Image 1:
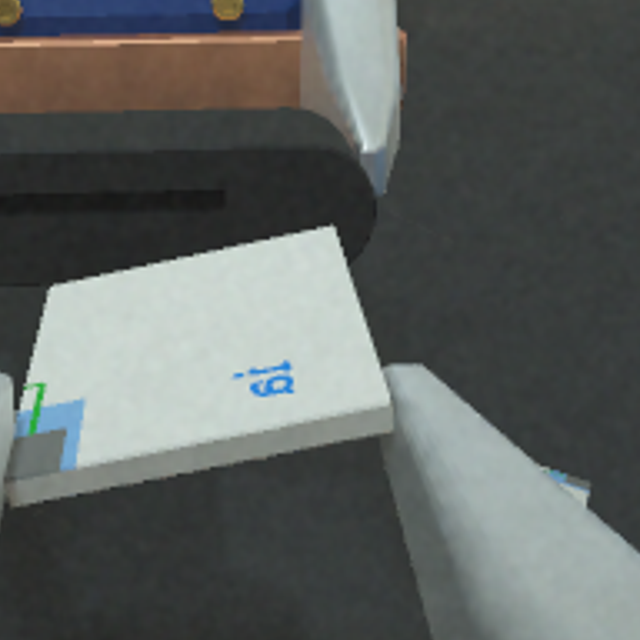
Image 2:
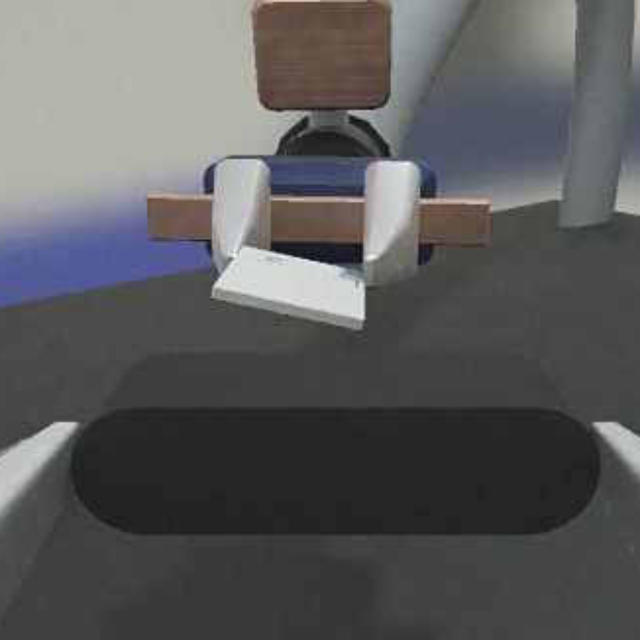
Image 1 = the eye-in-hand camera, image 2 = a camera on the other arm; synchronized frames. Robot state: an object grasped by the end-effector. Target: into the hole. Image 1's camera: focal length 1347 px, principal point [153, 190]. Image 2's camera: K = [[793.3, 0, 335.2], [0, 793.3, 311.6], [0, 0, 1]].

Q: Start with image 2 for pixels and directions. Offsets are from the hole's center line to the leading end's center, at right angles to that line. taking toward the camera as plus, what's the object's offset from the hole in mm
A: +2 mm
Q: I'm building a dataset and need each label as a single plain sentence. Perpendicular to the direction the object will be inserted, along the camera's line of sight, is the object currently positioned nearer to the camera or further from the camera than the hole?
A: It is positioned nearer to the camera.
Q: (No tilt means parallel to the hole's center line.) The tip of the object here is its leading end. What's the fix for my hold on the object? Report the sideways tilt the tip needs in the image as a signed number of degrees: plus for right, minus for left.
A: 2°
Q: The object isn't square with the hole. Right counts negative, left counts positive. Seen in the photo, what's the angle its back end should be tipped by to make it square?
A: 2°
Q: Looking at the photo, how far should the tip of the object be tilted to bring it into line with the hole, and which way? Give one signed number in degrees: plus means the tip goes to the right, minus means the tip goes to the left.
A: 2°
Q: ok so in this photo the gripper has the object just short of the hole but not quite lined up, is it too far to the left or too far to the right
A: too far to the left
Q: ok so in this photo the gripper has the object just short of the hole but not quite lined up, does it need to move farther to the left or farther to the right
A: farther to the right
